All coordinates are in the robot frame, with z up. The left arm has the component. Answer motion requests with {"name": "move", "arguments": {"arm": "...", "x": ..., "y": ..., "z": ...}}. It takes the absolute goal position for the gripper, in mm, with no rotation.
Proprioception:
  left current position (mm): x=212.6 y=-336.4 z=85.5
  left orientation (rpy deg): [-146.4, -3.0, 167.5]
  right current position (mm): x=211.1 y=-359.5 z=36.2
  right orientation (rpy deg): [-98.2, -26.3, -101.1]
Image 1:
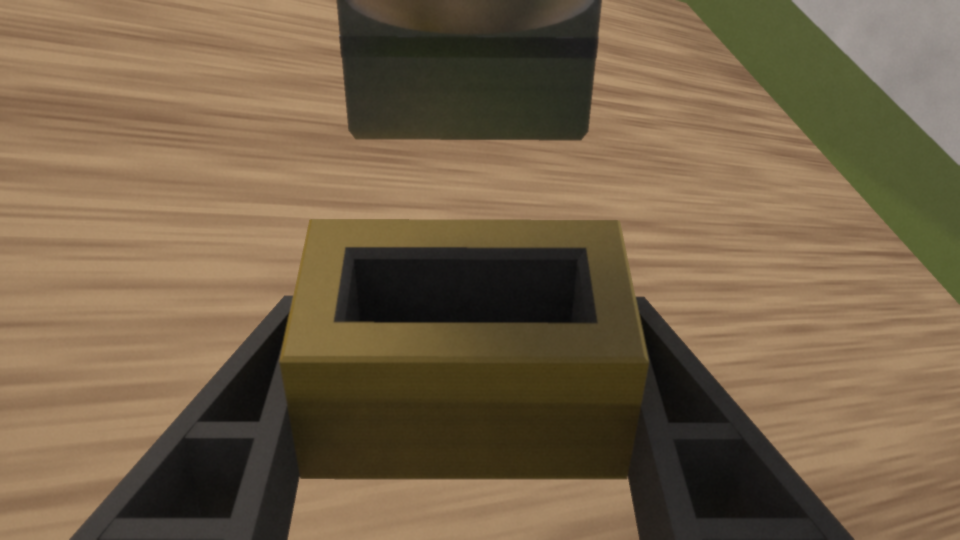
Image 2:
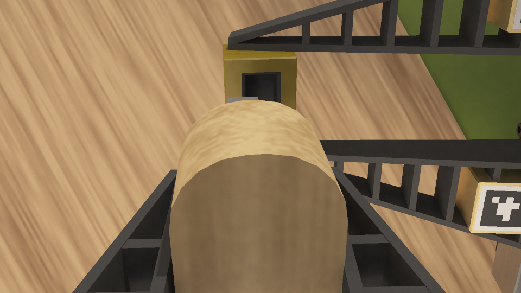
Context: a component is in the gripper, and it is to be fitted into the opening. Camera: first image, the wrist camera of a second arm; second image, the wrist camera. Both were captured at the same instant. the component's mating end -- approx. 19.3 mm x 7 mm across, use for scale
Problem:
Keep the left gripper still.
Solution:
{"name": "move", "arguments": {"arm": "left", "x": 212.6, "y": -336.4, "z": 85.5}}
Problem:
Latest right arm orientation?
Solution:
[-98.2, -26.3, -101.1]
